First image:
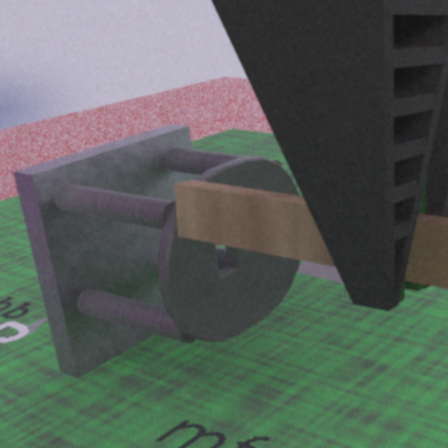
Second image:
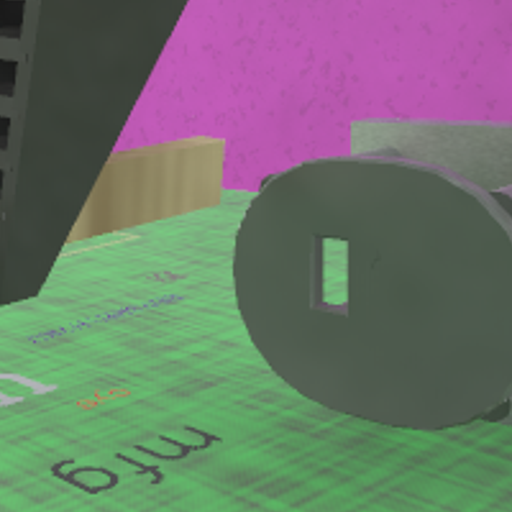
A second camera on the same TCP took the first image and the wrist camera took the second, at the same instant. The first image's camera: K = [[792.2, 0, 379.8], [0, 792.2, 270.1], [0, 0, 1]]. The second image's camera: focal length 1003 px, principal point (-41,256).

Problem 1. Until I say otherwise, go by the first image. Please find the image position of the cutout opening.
(226,249)

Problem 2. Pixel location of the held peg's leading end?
(184,207)

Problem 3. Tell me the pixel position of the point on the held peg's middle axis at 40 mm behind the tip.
(411,246)

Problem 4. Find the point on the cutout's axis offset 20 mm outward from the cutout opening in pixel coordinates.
(319,268)

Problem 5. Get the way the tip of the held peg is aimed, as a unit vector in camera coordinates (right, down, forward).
[-0.86, -0.17, 0.48]

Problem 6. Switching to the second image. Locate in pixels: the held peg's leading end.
(211,169)

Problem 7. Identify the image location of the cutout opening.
(328,274)

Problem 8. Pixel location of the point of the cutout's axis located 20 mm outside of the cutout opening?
(224,312)

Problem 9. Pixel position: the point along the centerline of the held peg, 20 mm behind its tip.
(98,195)

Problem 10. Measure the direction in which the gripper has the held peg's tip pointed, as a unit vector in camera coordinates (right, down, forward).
[0.79, -0.20, 0.58]

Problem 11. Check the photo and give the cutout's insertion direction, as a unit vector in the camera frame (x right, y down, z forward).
[0.79, -0.20, 0.58]

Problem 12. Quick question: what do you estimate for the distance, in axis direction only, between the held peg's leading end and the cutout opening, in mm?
5.1 mm

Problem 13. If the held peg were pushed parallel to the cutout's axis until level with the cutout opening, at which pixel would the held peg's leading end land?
(236,163)

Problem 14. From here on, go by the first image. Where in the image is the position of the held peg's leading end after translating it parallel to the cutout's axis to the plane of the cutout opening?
(160,203)

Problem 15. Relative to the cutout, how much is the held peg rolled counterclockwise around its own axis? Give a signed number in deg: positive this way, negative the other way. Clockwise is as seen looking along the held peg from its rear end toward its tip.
-6

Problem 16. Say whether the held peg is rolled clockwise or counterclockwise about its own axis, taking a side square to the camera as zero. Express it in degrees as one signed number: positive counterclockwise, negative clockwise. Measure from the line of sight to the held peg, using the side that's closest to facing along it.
18

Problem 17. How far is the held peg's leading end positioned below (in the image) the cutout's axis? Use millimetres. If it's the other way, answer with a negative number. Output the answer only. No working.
-5.5

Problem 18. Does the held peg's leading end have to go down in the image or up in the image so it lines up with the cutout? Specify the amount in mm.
down, 5.5 mm

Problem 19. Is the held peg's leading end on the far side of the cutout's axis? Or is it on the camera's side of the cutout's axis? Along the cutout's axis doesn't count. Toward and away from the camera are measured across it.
camera's side

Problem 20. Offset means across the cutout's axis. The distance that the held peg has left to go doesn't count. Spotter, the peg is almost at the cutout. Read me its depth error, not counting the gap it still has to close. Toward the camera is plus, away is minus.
+17.6 mm

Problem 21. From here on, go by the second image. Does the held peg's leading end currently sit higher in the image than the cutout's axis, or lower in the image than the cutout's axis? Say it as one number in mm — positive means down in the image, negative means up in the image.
-16.4

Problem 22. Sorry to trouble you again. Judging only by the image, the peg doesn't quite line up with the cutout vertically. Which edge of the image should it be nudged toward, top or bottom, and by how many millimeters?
Bottom, 16.4 mm
